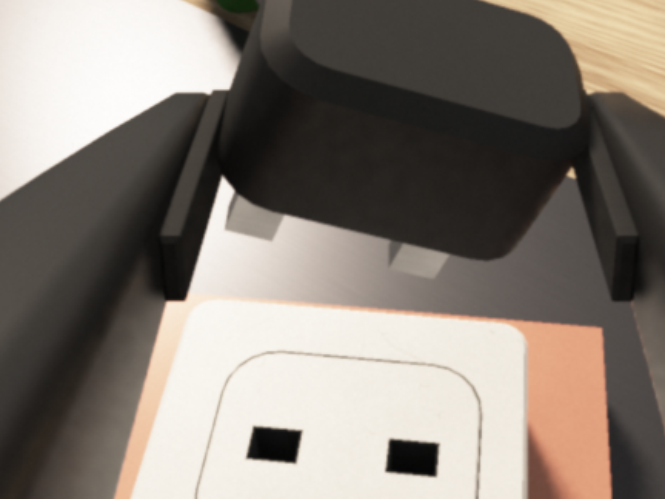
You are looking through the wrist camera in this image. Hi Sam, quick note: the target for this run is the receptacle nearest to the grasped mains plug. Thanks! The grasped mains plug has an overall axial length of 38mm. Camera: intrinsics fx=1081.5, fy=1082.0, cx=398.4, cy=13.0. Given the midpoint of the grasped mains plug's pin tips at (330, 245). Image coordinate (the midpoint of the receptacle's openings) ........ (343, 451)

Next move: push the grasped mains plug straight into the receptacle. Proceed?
No. Tilt the grasped mains plug's tail end 20° to the left and 5° further from the camera, pivoting on its bottom. Turn it 6° clockwise, as seen from its tail end. Then slide it straight in.
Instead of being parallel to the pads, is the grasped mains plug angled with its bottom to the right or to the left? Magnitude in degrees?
left, 20°
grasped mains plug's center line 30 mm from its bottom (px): (412, 89)
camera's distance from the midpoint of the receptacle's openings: 18.4 cm
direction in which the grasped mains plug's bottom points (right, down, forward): [-0.35, 0.72, 0.61]
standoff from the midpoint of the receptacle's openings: 48.9 mm
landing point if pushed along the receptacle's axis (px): (342, 451)
